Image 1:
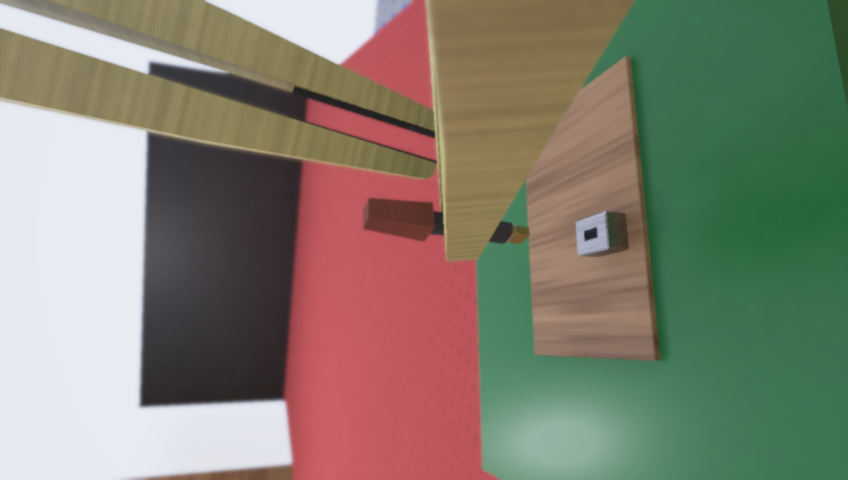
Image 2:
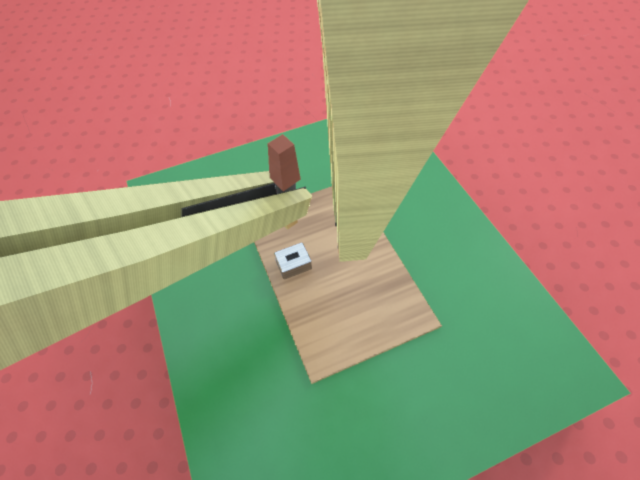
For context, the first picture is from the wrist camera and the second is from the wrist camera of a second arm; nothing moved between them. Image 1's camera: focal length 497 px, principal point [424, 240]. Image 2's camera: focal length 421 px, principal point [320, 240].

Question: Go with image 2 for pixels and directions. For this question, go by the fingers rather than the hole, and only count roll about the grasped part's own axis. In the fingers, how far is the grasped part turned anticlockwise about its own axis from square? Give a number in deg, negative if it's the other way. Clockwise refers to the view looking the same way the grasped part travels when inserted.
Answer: +4
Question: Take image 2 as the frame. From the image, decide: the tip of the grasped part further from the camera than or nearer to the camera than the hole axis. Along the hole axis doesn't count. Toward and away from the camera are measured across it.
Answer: further
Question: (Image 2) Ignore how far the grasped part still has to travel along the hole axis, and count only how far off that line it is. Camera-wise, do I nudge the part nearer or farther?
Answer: nearer
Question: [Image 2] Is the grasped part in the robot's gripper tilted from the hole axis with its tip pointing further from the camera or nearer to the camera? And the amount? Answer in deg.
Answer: further, 3°
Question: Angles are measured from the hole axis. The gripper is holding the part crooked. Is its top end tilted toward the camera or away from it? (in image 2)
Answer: toward
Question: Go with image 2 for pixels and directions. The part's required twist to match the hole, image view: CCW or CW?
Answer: CW
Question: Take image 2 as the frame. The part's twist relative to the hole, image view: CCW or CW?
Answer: CCW
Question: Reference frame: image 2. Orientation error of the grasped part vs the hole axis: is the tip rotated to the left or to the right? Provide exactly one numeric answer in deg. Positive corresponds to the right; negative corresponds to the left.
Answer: -1
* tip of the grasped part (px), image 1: [524, 235]
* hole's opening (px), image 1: [590, 234]
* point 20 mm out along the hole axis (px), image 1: [531, 229]
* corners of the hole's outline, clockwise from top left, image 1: [583, 231], [597, 226], [597, 237], [584, 241]
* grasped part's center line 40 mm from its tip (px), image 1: [389, 216]
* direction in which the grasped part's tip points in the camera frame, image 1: [0.94, 0.12, 0.32]
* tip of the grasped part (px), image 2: [290, 224]
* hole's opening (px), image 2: [292, 256]
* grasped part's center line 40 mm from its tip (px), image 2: [282, 157]
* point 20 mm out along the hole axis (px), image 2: [288, 230]
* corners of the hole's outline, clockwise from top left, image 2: [284, 255], [297, 251], [300, 256], [287, 261]
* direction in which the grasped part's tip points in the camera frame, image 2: [0.01, 0.51, 0.86]
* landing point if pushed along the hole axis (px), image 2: [295, 252]
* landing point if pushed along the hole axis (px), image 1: [587, 240]
